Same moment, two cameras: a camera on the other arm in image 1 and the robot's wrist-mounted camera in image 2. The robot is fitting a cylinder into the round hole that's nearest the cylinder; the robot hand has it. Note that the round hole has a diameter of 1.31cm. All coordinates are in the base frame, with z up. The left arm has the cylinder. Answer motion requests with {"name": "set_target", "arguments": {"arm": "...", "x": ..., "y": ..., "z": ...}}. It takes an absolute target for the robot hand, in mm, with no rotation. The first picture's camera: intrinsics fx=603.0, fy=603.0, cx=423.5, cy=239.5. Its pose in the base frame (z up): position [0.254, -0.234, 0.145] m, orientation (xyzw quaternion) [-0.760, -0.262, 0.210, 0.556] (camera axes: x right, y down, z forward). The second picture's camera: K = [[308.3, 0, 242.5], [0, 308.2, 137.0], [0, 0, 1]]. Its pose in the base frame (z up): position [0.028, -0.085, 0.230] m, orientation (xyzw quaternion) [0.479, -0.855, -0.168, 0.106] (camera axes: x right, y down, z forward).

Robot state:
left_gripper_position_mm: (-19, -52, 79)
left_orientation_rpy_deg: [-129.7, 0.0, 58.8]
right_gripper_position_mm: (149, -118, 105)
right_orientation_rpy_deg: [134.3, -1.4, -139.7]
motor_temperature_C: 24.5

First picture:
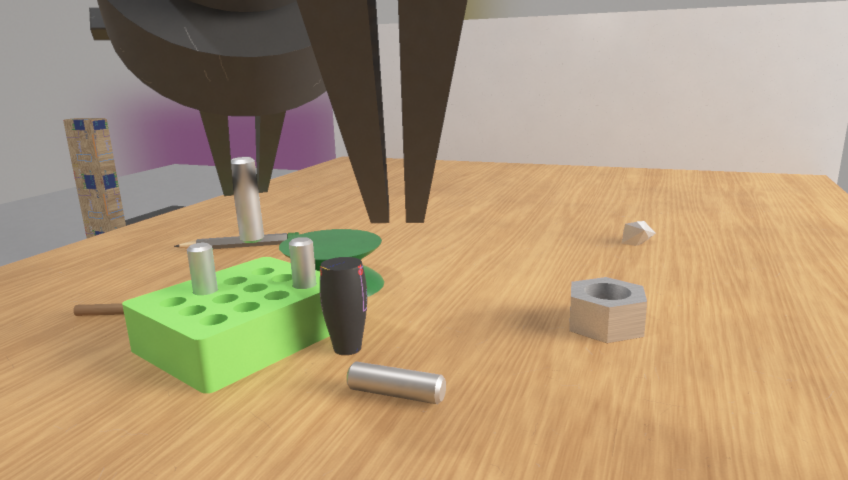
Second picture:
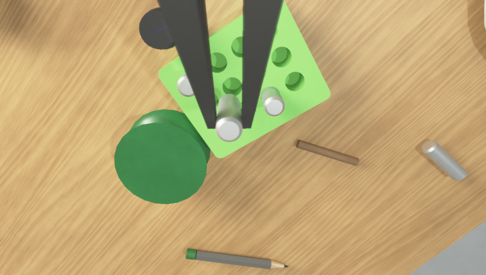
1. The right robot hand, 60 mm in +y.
{"name": "set_target", "arguments": {"arm": "right", "x": 149, "y": -58, "z": 105}}

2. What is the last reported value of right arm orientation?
[134.3, -1.4, -139.7]
